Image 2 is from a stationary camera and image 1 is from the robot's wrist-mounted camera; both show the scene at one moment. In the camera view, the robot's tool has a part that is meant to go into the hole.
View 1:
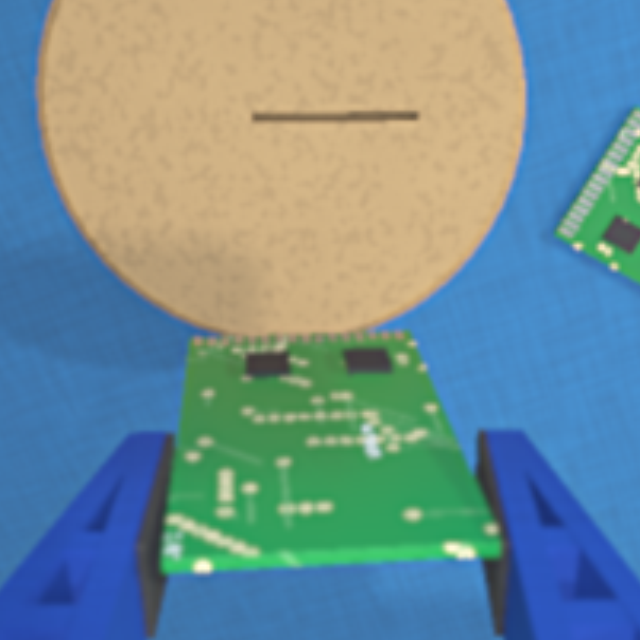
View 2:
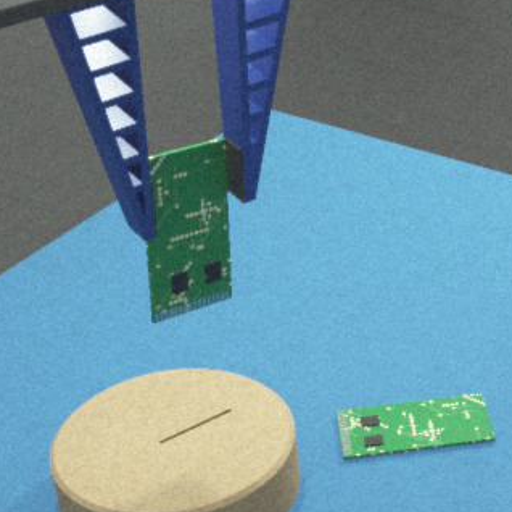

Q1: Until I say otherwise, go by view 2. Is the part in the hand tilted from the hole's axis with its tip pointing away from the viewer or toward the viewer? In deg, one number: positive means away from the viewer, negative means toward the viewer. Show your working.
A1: Tip at [192, 309]
50 mm back along its center line: [185, 189]
If it were straight, that would be at [175, 193]
The difference has a component of 2.5 px away from the viewer
At about 1.34 px/mm, that's 2.5 / 1.34 = 1.9 mm
Its back end leans asin(1.9 / 50) = 2° that way, so its tip points toward the viewer
=> -2

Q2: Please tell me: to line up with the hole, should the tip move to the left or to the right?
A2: Left

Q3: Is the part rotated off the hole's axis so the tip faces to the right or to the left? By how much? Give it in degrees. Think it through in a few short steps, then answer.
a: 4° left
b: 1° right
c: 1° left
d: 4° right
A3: Tip at [192, 309]
50 mm back along its center line: [185, 189]
If it were straight, that would be at [175, 193]
The difference has a component of 10.9 px to the right
At about 2.85 px/mm, that's 10.9 / 2.85 = 3.8 mm
Its back end leans asin(3.8 / 50) = 4° that way, so its tip points to the left
=> a

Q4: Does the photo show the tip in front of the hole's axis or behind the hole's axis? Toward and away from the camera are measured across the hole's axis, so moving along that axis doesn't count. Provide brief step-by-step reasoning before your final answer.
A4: Tip at [192, 309], hole at [196, 425]
Gap along the axis ≈ 71.0 mm
Pushed straight in, it lands at [214, 457]
Its miss has a component of 33.7 px toward the viewer
Scale that way ≈ 1.5 px/mm
Offset = 33.7 / 1.5 = 22.5 mm
=> In front
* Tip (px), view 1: [300, 338]
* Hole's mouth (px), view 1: [335, 116]
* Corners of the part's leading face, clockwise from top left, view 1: [189, 337], [409, 329], [409, 339], [189, 347]
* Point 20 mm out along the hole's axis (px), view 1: [334, 132]
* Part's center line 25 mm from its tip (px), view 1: [310, 400]
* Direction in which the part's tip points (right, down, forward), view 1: [-0.09, -0.39, 0.91]
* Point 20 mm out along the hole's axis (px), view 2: [190, 386]
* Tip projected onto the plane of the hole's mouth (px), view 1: [312, 227]

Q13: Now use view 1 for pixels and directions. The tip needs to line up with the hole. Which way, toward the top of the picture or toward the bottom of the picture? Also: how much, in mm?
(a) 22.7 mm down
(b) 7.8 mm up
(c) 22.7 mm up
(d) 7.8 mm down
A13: c

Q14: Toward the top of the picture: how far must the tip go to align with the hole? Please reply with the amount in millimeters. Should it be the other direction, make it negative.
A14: 22.7
